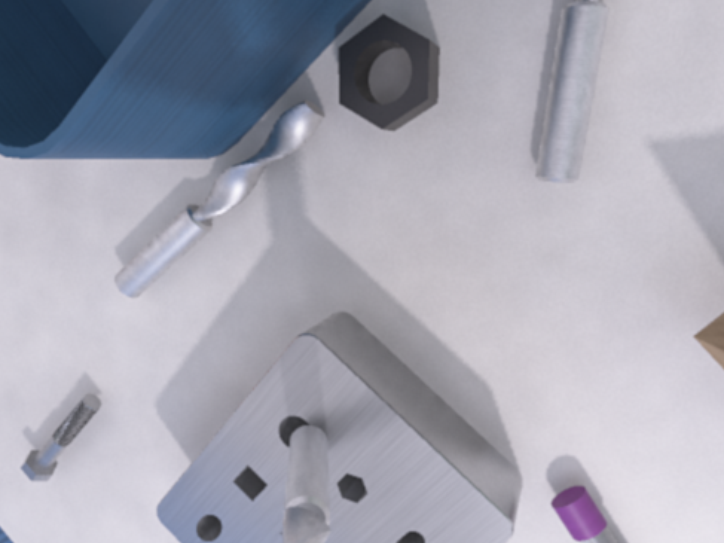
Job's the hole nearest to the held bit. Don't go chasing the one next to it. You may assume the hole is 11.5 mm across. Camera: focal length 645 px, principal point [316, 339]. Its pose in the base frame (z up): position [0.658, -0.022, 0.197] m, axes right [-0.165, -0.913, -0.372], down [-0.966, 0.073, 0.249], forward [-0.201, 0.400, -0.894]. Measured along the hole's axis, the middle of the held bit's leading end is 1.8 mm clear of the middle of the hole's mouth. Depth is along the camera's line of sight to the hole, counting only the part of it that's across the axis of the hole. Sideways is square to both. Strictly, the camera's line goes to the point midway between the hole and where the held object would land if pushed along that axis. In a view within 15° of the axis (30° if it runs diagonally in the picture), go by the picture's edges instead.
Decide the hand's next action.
Tilt the held bit's back end 16 deg up in the image and 15 deg away from the camera, pivoting on its leading end. Move the held bit 4.5 mm up in the image and 2.7 mm away from the camera. Then push it straight in.
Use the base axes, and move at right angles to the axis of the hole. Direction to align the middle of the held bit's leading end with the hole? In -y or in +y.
+y
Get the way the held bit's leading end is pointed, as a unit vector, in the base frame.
[0.07, 0.36, -0.93]
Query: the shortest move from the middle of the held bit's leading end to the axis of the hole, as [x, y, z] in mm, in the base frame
[1.8, 4.9, 0.0]
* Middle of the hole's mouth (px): [295, 433]
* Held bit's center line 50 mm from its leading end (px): [306, 535]
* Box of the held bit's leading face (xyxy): [293, 427, 323, 454]
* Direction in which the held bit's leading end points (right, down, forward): [0.00, -0.27, 0.96]
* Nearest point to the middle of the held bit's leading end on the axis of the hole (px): [293, 435]
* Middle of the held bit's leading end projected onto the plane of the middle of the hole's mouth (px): [311, 438]
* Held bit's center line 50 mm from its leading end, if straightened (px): [225, 525]
